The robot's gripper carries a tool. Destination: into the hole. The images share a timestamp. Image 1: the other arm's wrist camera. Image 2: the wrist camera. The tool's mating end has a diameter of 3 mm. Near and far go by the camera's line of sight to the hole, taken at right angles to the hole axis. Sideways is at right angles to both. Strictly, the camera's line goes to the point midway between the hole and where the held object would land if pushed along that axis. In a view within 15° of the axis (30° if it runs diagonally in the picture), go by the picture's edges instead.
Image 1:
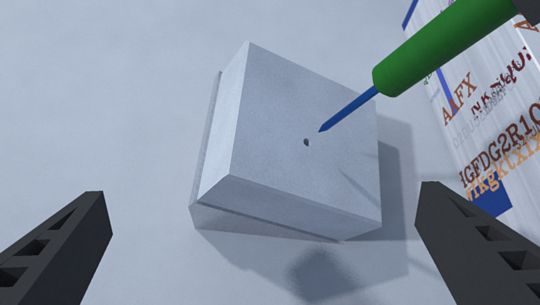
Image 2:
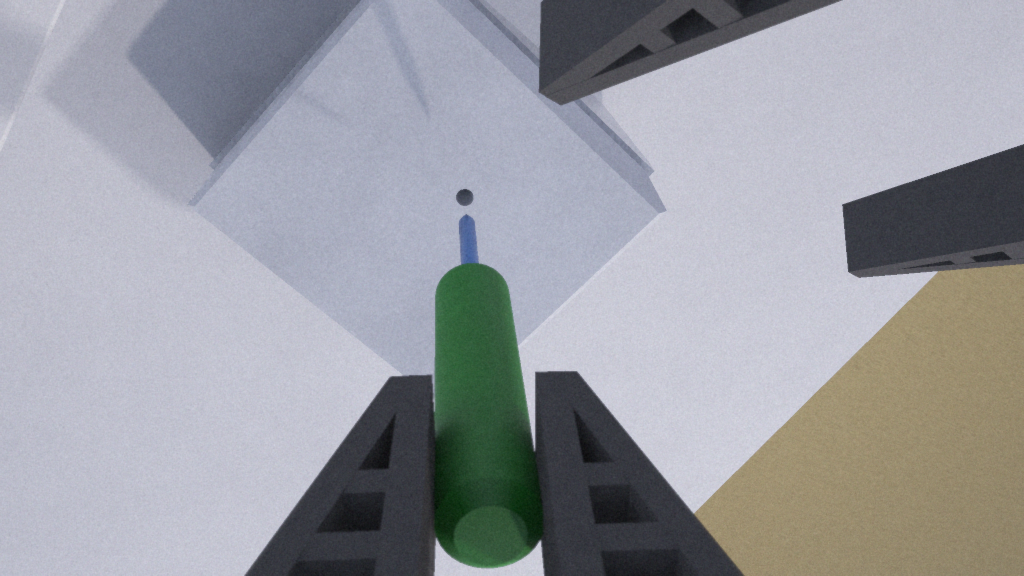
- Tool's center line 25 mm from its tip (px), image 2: x=470, y=267
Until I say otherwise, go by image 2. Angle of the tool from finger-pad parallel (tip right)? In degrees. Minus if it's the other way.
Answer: -1.7
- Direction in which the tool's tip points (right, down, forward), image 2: [-0.06, -0.41, 0.91]
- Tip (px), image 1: x=318, y=132
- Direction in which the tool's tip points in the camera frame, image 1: [-0.47, 0.38, 0.80]
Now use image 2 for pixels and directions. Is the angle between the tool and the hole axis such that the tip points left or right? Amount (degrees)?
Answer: Left, 1.7°
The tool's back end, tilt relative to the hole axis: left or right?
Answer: Right
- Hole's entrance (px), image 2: x=464, y=197
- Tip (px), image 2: x=466, y=215
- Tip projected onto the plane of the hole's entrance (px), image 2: x=466, y=200
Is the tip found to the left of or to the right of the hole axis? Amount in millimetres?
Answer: 0 mm
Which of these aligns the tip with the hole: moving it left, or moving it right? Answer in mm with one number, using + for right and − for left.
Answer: 0
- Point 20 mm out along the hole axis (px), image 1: x=338, y=119
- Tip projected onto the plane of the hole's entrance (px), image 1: x=305, y=141
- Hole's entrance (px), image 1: x=307, y=142
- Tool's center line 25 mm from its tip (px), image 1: x=361, y=99
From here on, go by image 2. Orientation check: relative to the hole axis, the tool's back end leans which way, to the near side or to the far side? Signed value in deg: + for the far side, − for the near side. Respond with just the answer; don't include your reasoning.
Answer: -0.1
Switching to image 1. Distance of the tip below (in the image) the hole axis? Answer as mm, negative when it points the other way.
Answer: -1
